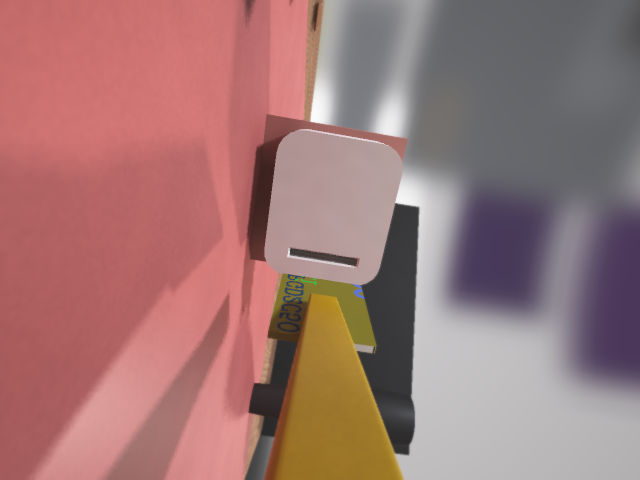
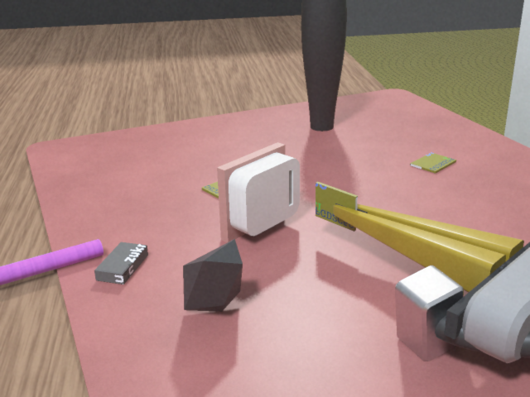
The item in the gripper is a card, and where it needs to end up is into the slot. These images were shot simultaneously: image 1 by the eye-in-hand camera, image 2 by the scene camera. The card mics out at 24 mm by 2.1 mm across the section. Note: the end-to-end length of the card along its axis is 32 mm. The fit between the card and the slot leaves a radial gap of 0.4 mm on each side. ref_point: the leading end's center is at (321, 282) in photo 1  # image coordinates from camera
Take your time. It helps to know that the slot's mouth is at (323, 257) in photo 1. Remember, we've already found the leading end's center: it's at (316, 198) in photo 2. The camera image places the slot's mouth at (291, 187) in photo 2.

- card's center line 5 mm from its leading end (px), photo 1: (321, 289)
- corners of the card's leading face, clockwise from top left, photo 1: (282, 272), (360, 285), (359, 291), (281, 279)
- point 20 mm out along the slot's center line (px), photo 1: (323, 281)
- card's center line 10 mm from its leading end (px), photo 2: (328, 203)
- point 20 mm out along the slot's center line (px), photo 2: (314, 196)
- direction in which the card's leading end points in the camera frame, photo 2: [-0.72, -0.29, 0.64]
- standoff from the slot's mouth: 22.3 mm
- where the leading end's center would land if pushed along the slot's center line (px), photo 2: (290, 189)
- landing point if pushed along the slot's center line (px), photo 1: (321, 255)

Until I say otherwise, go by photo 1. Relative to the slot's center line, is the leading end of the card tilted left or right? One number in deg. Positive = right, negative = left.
-0.5

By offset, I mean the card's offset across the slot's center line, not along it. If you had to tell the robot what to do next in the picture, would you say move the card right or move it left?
I'd say move it right.

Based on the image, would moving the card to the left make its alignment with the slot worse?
Yes
